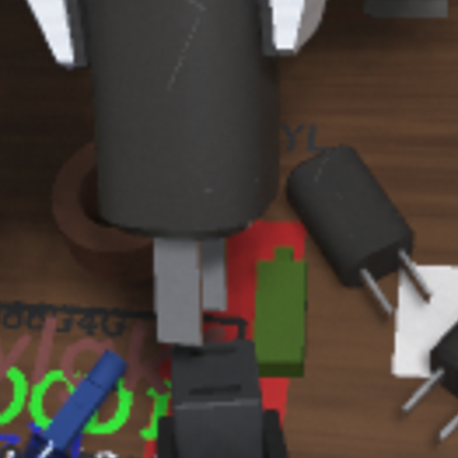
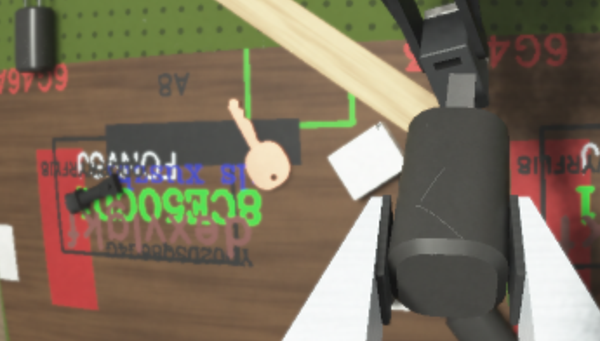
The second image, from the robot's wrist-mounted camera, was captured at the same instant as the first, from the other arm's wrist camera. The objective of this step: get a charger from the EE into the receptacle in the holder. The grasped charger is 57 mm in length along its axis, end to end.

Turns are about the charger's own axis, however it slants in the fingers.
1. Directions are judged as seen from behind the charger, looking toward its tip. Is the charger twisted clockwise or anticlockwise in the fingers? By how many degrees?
0°
